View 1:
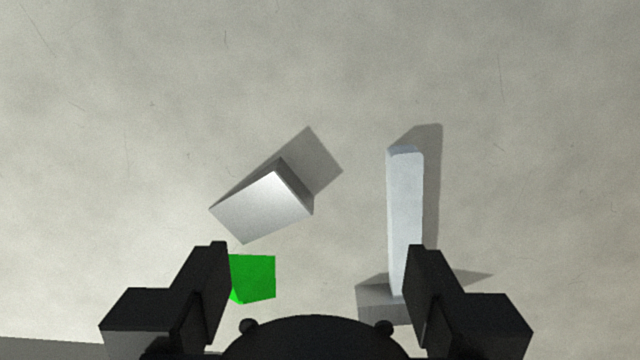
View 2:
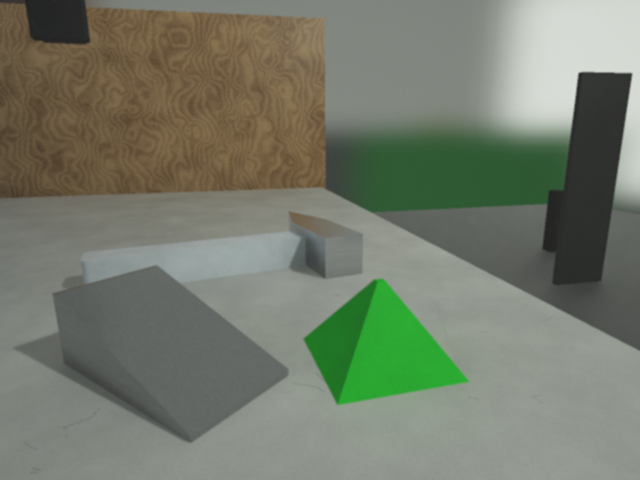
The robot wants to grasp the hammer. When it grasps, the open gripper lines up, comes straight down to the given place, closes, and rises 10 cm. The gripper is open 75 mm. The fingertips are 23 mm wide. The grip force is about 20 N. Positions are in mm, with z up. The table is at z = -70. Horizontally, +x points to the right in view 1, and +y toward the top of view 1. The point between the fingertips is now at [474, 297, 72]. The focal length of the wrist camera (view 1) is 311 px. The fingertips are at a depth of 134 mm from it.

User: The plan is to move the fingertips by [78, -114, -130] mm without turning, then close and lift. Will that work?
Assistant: Yes

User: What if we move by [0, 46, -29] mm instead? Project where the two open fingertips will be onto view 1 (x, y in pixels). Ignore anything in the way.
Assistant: [235, 142] and [399, 145]

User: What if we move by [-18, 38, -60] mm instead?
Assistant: [218, 140] and [352, 143]
